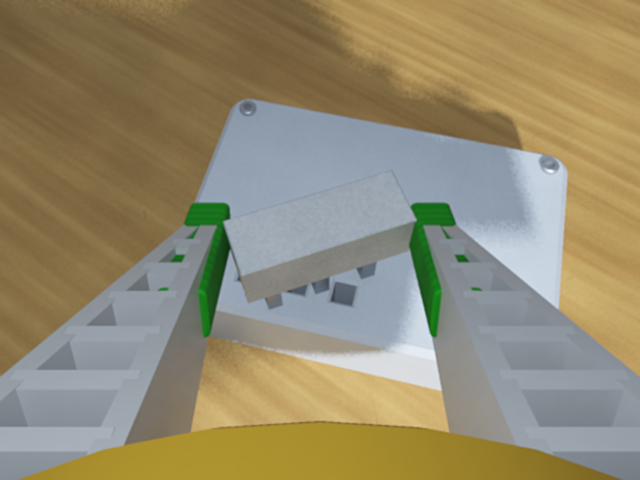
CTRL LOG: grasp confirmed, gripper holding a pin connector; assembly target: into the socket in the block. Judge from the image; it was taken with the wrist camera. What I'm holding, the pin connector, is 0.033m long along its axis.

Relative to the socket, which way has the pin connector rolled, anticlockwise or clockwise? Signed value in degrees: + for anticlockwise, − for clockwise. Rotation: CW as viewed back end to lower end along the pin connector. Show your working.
Across its lower end, its midline runs from (266, 303) to (371, 268)
Matched to the socket, that would run from (266, 274) to (374, 298)
So it's rolled about 33° anticlockwise
Answer: 33
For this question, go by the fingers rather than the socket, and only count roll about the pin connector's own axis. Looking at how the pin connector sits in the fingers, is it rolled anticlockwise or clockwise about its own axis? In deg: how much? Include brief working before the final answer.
Across its lower end, its midline runs from (266, 303) to (371, 268)
Square in the fingers, that would run from (264, 285) to (375, 285)
So it's rolled about 20° anticlockwise
Answer: Anticlockwise, 20°
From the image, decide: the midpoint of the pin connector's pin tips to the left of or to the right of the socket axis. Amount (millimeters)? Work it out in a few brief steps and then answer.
Lower end at (319, 285), socket at (296, 281)
Gap along the axis ≈ 0.5 mm
Pushed straight in, it lands at (319, 286)
Its miss has a component of 23.0 px to the right
Scale that way ≈ 4.03 px/mm
Offset = 23.0 / 4.03 = 5.7 mm
Answer: Right, 5.7 mm
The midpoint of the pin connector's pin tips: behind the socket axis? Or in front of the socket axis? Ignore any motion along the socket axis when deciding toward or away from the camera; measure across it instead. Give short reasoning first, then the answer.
Lower end at (319, 285), socket at (296, 281)
Gap along the axis ≈ 0.5 mm
Pushed straight in, it lands at (319, 286)
Its miss has a component of 5.7 px toward the viewer
Scale that way ≈ 3.68 px/mm
Offset = 5.7 / 3.68 = 1.5 mm
Answer: In front
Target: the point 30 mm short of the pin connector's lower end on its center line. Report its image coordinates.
(319, 226)
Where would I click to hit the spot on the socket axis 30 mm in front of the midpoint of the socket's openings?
(292, 221)
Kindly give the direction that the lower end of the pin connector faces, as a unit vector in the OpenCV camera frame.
[0.00, 0.47, 0.88]
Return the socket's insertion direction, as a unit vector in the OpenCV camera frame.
[0.00, 0.47, 0.88]
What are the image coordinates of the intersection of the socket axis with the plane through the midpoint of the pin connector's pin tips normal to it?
(296, 281)
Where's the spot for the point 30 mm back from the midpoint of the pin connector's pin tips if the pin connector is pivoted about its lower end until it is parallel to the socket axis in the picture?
(319, 226)
